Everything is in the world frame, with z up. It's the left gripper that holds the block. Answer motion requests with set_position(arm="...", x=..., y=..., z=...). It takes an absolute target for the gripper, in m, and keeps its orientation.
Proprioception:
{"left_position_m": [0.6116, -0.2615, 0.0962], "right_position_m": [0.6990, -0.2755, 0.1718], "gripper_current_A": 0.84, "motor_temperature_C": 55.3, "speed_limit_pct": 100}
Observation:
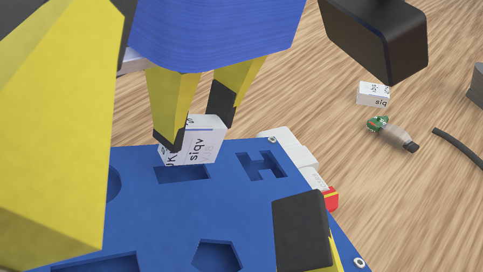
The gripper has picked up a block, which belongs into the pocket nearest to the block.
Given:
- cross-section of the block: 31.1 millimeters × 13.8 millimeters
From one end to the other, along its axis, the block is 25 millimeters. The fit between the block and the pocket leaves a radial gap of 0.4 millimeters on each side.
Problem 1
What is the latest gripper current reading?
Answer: 0.84 A
